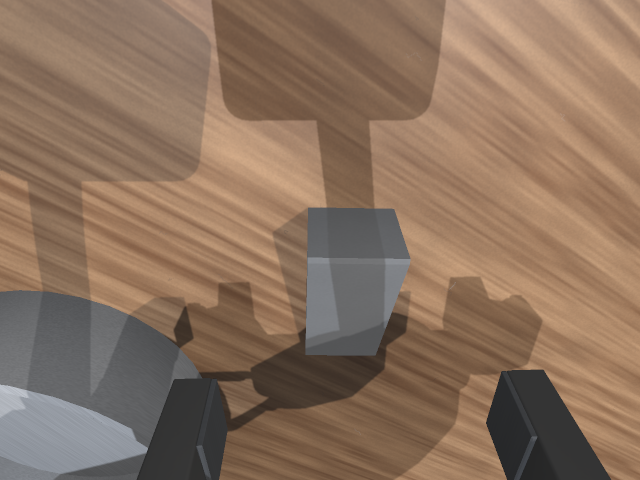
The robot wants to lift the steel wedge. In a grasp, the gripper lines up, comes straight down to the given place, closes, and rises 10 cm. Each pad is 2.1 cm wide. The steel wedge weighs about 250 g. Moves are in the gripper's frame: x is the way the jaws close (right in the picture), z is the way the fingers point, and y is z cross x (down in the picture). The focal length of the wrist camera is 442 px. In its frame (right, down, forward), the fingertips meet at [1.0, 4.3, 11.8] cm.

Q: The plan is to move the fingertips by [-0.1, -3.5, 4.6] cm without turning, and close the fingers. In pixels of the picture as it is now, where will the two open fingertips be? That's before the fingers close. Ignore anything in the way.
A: [229, 206] and [461, 201]

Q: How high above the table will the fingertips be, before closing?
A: 0.9 cm

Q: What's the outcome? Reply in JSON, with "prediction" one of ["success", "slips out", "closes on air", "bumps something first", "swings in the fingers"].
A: {"prediction": "success"}
